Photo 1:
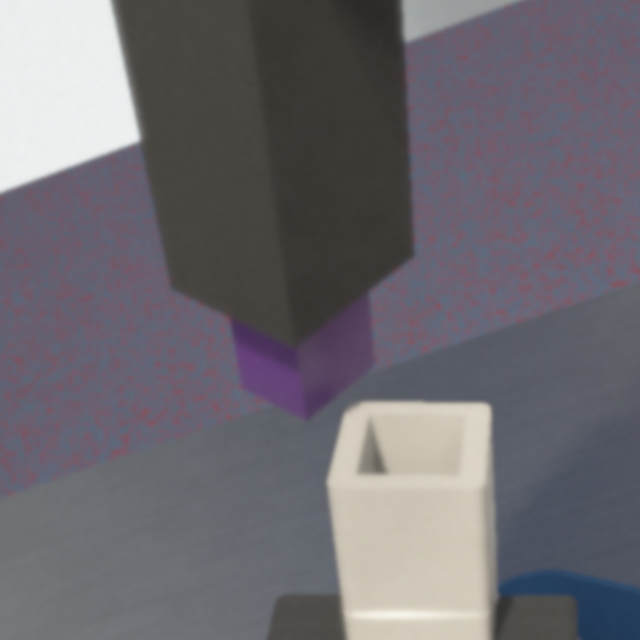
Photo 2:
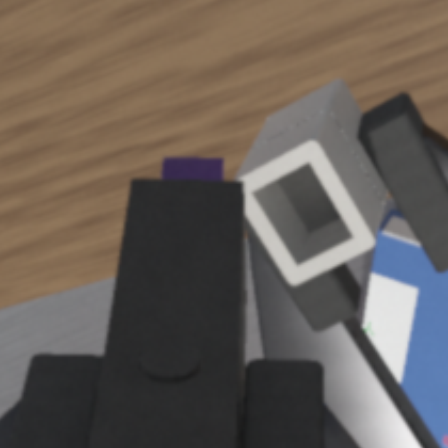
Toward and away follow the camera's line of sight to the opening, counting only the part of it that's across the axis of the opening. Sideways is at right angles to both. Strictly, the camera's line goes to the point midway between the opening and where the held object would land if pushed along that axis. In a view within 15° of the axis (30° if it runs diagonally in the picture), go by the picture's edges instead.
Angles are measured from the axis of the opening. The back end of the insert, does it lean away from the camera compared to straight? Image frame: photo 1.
No

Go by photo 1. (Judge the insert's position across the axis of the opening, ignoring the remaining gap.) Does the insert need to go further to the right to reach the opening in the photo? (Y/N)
Y

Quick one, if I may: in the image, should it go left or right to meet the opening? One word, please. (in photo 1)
right

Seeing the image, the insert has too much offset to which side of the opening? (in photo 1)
The left

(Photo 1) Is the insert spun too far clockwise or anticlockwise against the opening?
clockwise

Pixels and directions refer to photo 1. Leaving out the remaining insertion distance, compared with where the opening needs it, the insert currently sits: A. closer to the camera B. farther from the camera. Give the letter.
B

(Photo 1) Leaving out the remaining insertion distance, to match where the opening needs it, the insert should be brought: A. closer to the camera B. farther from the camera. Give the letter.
A

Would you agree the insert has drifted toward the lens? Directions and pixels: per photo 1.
No
